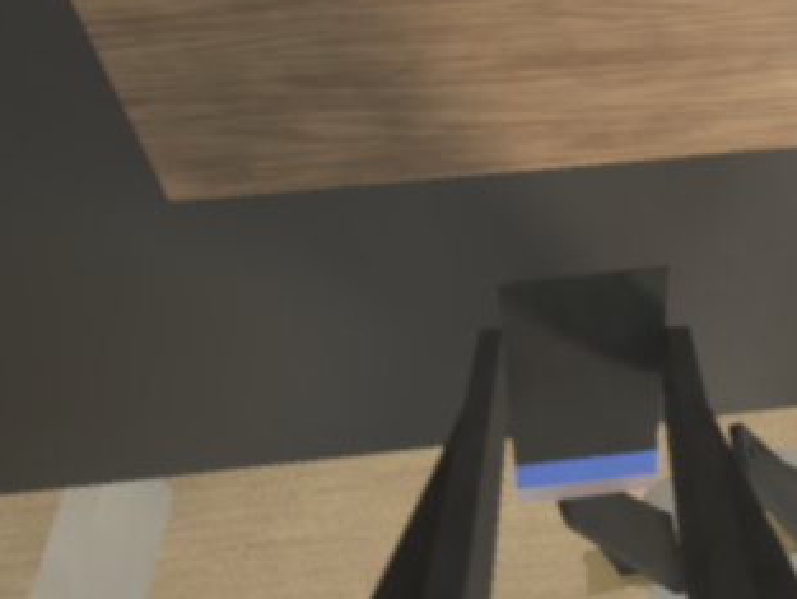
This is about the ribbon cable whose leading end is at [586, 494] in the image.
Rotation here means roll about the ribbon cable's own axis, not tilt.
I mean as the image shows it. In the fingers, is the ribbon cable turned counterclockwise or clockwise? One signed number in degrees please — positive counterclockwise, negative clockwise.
7

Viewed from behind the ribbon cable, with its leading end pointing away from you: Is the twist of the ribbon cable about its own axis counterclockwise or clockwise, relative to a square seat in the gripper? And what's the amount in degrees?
Counterclockwise, 7 degrees
